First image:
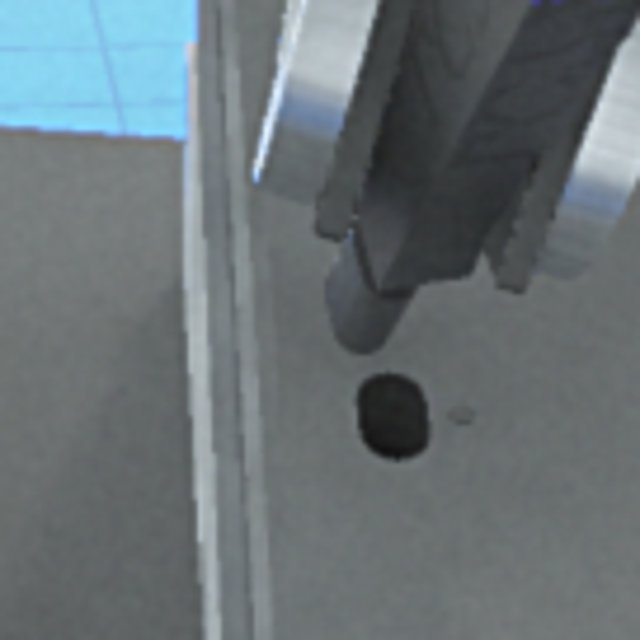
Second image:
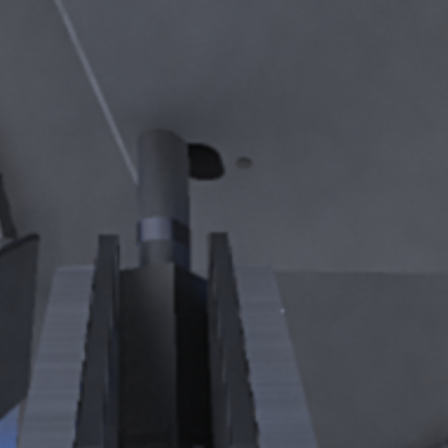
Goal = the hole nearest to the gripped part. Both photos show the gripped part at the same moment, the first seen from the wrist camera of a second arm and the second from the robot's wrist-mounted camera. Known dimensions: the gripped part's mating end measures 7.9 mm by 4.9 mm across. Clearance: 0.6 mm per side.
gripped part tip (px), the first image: (355, 313)
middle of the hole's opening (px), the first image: (393, 416)
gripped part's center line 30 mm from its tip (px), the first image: (460, 112)
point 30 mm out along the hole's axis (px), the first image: (458, 144)
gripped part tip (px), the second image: (162, 140)
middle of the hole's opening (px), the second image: (200, 162)
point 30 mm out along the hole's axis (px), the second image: (171, 399)
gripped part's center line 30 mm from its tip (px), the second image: (167, 407)
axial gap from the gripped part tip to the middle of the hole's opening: 2.4 mm
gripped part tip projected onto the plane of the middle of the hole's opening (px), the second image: (165, 123)
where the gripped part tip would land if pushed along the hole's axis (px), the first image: (352, 331)

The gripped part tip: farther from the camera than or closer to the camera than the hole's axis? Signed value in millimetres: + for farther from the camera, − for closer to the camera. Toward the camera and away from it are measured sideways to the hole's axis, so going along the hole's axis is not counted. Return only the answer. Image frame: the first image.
+7.8

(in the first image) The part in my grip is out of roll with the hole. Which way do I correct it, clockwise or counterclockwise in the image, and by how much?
Clockwise, by 12°.

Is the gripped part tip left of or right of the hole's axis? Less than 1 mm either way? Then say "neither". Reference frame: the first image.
left

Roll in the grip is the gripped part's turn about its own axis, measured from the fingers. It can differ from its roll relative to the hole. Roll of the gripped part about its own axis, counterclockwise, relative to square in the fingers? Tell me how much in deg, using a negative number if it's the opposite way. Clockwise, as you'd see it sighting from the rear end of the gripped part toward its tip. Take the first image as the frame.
+26

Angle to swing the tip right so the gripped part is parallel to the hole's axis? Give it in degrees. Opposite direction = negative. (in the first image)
+9

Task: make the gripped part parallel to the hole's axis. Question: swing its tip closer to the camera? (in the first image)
yes

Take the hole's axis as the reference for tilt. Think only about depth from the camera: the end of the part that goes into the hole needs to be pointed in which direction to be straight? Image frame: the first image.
Toward the camera
